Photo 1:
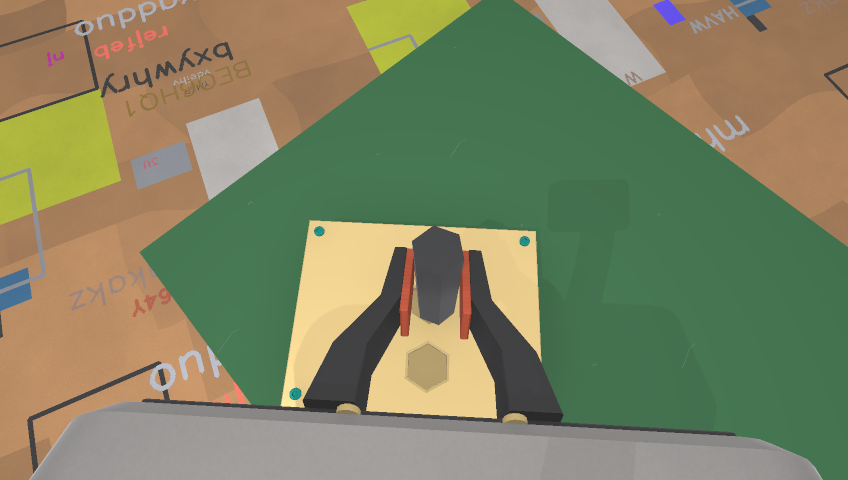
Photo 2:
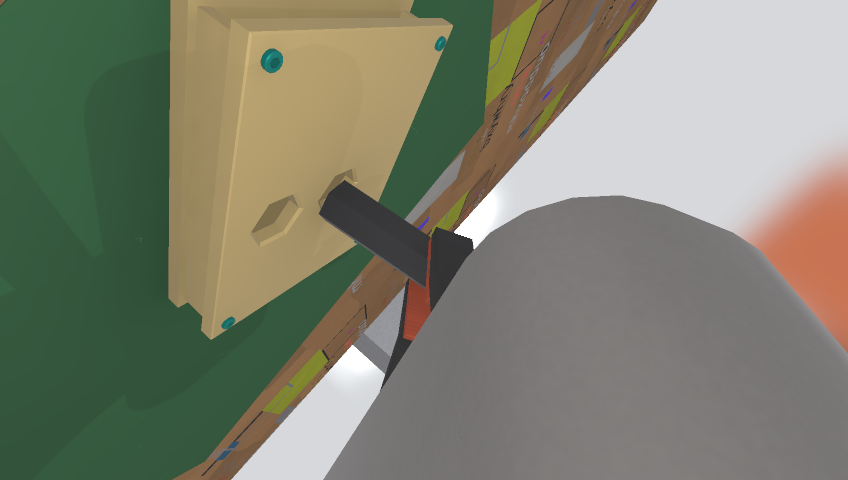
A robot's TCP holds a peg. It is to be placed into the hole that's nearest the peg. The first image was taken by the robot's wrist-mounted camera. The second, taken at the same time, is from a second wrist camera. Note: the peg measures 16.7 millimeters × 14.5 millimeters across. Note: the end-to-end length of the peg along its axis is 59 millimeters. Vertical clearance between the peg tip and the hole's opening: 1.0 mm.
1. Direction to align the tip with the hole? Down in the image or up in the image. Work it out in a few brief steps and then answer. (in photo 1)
Tip at (435, 305), hole at (430, 300)
Gap along the axis ≈ 1.0 mm
Pushed straight in, it lands at (435, 306)
Its miss has a component of 6.2 px down in the image
Scale that way ≈ 2.33 px/mm
Offset = 6.2 / 2.33 = 2.7 mm
So: up
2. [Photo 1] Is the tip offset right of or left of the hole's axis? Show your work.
Tip at (435, 305), hole at (430, 300)
Gap along the axis ≈ 1.0 mm
Pushed straight in, it lands at (435, 306)
Its miss has a component of 5.1 px right
Scale that way ≈ 2.33 px/mm
Offset = 5.1 / 2.33 = 2.2 mm
So: right
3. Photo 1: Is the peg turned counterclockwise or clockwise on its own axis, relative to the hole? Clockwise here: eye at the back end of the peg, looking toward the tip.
counterclockwise
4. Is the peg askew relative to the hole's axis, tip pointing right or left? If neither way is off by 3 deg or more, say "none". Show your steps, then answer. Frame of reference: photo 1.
Tip at (435, 305)
50 mm back along its center line: (437, 262)
If it were straight, that would be at (439, 277)
The difference has a component of 2.2 px left
At about 3.18 px/mm, that's 2.2 / 3.18 = 0.7 mm
Its back end leans asin(0.7 / 50) = 1° that way, so its tip points right
So: none
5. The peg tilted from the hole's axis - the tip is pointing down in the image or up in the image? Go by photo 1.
down
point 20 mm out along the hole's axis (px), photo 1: (431, 290)
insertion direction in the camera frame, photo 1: [0.00, 0.34, 0.94]
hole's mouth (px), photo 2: (338, 191)
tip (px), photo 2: (334, 200)
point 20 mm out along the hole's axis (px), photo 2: (381, 225)
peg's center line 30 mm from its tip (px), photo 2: (405, 248)
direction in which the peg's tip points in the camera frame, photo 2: [-0.82, -0.55, 0.14]
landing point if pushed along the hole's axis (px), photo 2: (332, 198)
